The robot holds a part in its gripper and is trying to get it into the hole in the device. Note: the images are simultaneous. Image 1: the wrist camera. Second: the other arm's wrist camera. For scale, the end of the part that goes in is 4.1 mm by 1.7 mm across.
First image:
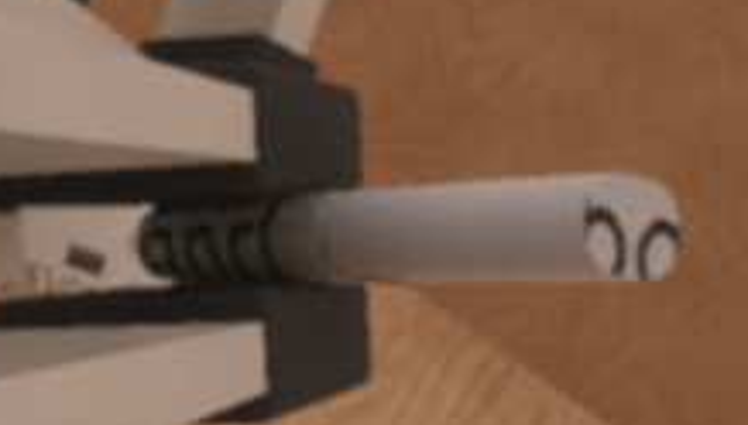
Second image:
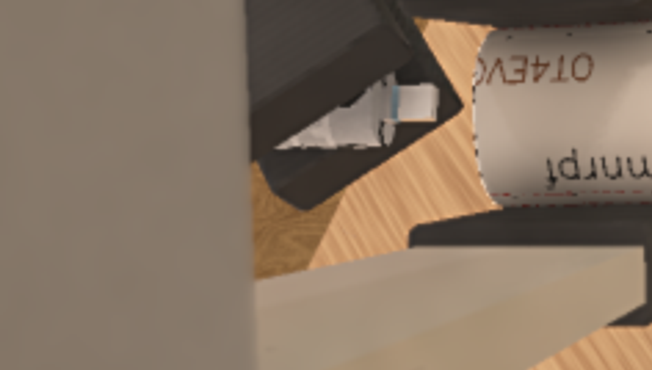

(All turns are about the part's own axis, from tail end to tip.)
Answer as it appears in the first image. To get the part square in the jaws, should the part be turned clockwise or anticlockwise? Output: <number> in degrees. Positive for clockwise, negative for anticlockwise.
-9
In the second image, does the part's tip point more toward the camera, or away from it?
Toward
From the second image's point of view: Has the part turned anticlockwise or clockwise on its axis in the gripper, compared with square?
Anticlockwise
